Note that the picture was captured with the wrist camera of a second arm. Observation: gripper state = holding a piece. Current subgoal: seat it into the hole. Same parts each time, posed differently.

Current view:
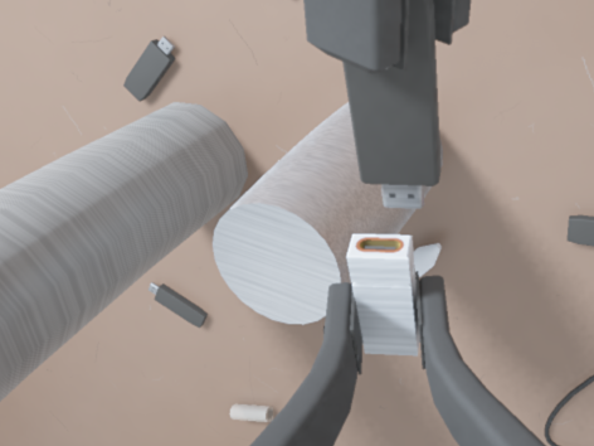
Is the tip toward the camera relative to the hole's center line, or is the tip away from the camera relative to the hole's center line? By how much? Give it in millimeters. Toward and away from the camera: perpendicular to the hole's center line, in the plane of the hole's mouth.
Toward, 1.3 mm
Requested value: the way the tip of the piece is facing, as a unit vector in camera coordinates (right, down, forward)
[0.05, 0.78, 0.63]

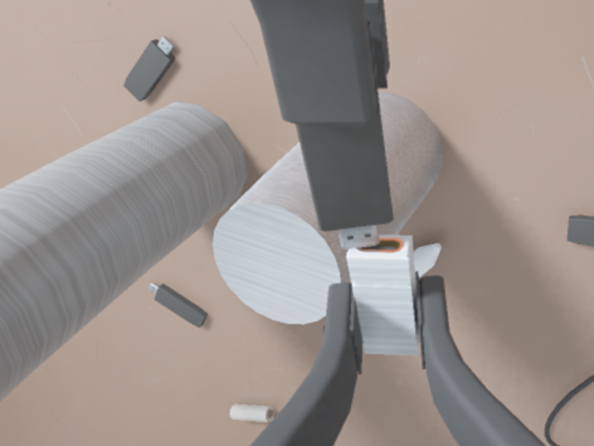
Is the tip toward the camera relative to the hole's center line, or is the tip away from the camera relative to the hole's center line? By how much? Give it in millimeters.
Away, 1.0 mm
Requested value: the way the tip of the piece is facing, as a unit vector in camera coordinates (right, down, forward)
[0.05, 0.78, 0.63]

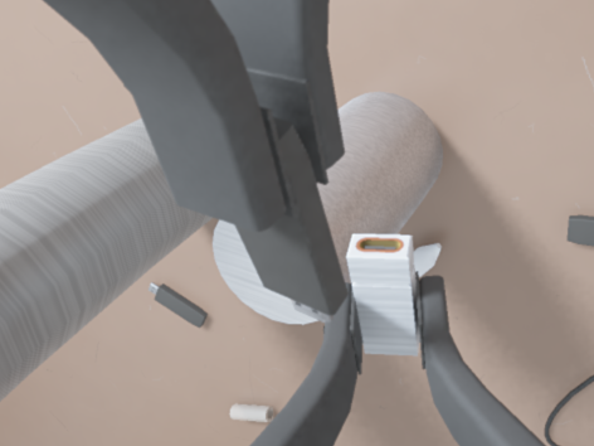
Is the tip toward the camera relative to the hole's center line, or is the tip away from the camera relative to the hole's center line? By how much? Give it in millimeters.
Toward, 16.7 mm
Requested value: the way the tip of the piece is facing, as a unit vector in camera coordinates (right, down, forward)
[0.05, 0.67, 0.74]

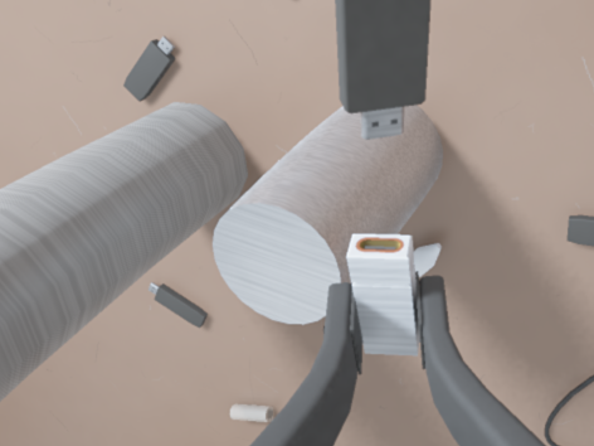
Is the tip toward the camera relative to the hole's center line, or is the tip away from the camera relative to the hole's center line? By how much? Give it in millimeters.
Away, 2.9 mm
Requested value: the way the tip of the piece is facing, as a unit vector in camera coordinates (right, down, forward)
[-0.06, 0.78, 0.62]

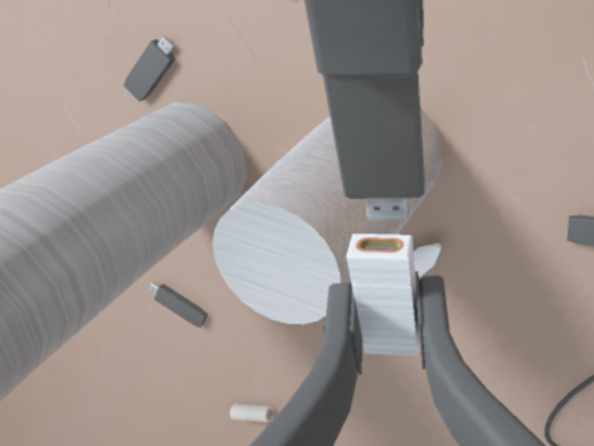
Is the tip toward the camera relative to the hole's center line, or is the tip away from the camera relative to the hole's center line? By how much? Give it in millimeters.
Toward, 3.3 mm
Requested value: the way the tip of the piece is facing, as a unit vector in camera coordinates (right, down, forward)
[0.04, 0.76, 0.65]

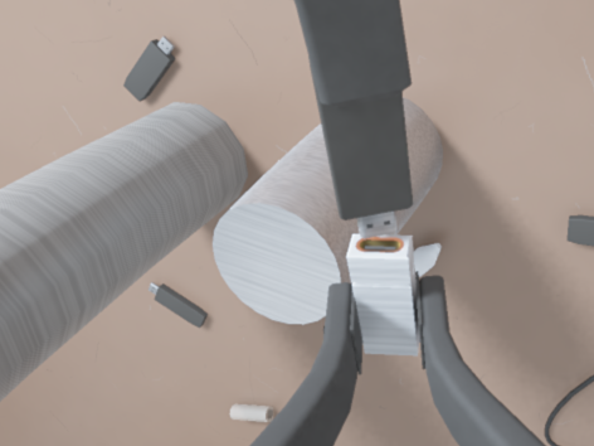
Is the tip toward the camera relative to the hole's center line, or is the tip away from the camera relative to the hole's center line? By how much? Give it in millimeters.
Away, 1.3 mm
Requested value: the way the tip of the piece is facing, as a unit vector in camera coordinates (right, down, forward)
[0.06, 0.80, 0.60]

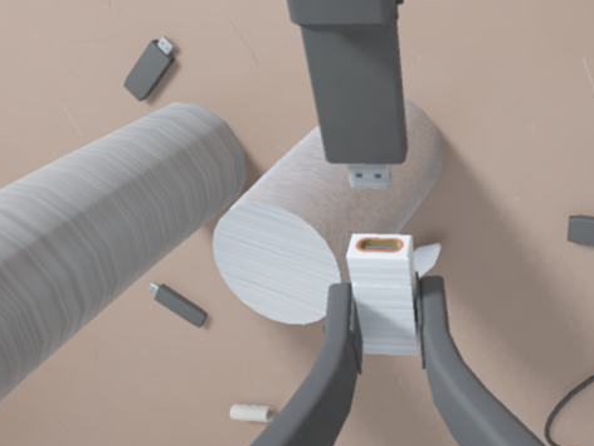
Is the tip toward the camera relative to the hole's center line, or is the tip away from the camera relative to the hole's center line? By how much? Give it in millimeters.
0.0 mm
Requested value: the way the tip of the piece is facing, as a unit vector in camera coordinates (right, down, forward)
[0.05, 0.78, 0.63]

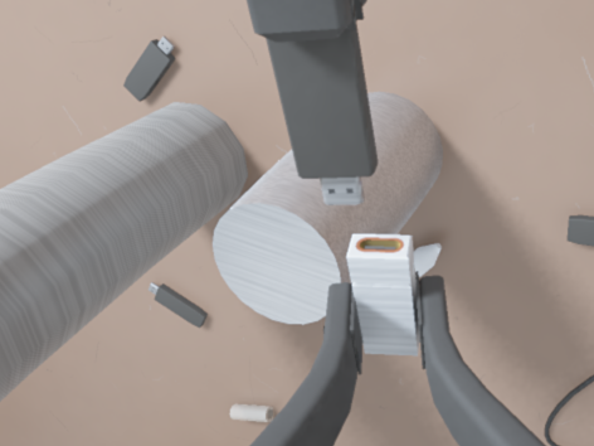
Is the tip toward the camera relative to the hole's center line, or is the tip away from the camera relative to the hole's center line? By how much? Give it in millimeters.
Away, 1.2 mm
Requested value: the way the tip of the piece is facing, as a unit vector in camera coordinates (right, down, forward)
[0.09, 0.85, 0.51]
